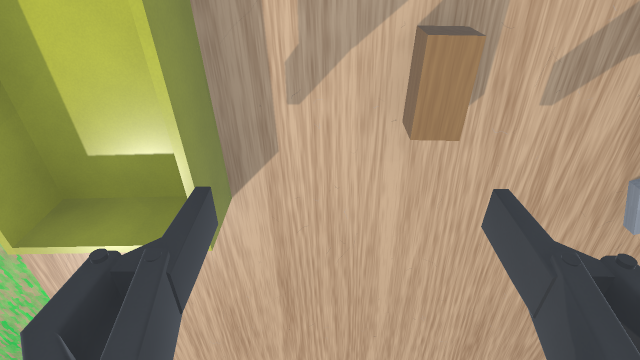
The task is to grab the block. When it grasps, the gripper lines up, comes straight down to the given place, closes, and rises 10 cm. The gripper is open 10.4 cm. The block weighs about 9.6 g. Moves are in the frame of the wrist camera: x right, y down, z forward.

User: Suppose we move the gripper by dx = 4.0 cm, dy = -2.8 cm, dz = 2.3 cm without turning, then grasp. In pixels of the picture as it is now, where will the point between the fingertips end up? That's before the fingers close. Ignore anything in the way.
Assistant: (435, 141)

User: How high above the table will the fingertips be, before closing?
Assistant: 1.0 cm

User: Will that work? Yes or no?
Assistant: Yes

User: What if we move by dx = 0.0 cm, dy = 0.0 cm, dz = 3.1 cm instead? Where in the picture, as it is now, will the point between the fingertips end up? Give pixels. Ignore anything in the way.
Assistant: (344, 202)

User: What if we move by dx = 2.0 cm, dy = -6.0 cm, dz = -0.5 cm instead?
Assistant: (405, 45)

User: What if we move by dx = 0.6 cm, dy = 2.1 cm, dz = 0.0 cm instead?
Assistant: (364, 262)
